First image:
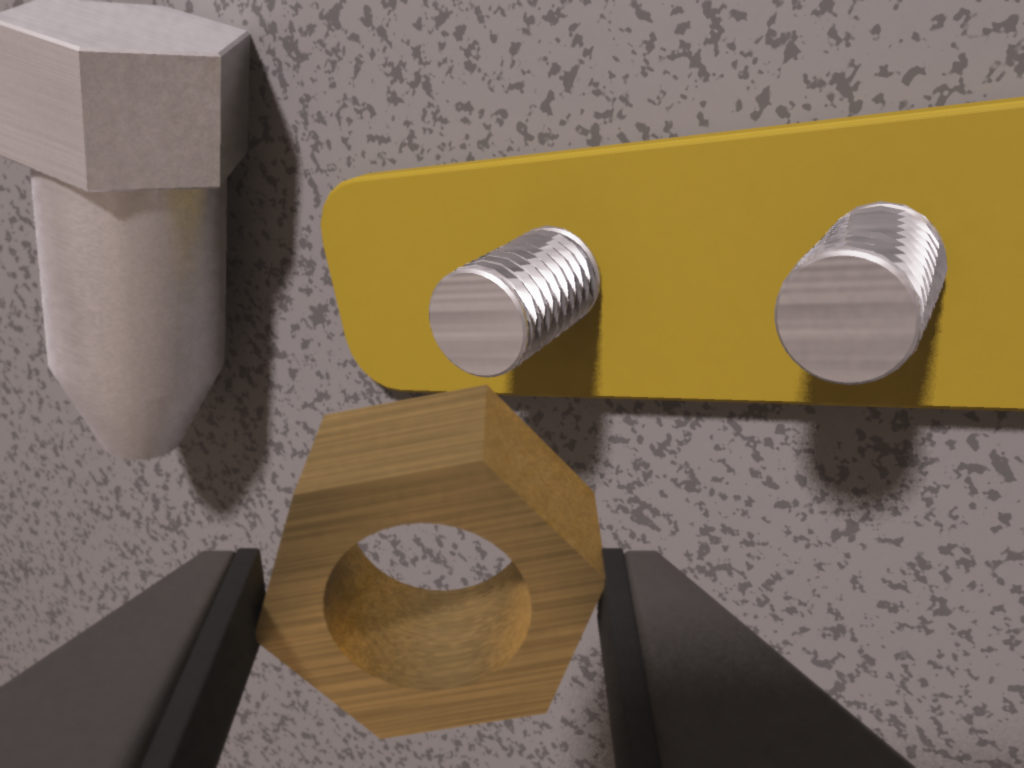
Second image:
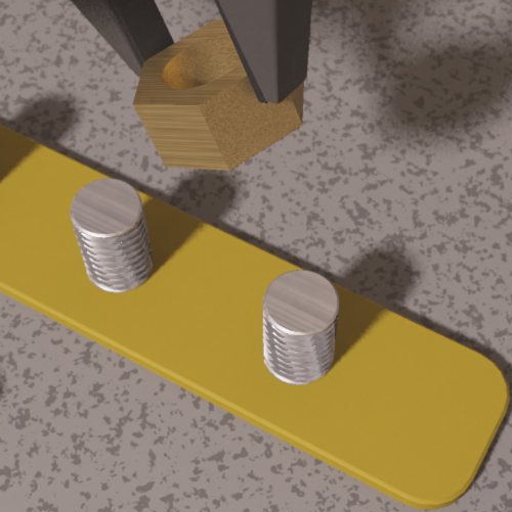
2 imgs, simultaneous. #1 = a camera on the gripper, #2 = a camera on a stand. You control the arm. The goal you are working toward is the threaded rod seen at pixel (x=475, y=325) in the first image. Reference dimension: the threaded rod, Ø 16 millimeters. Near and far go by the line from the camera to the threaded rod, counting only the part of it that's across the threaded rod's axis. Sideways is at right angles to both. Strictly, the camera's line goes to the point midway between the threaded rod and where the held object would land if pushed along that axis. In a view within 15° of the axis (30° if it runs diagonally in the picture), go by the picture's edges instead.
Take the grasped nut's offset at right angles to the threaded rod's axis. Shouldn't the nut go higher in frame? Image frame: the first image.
Yes
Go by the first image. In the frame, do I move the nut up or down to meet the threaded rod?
up
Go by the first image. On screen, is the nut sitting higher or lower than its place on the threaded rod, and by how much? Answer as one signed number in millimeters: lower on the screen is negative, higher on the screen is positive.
-14.9 mm
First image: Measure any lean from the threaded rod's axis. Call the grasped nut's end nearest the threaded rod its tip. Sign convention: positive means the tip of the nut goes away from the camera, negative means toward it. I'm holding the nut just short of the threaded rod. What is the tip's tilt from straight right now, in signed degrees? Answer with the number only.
21
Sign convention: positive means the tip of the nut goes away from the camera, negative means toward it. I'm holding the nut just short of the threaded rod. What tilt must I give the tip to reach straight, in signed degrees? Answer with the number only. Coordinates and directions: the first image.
-21
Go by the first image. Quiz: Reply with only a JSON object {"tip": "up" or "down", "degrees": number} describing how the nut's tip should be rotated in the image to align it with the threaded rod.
{"tip": "down", "degrees": 19}
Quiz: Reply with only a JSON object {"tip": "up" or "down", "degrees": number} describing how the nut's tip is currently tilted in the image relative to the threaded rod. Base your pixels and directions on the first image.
{"tip": "up", "degrees": 19}
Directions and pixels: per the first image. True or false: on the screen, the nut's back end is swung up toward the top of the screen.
False
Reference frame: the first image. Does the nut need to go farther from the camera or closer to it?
Farther from the camera, by 12.1 mm.
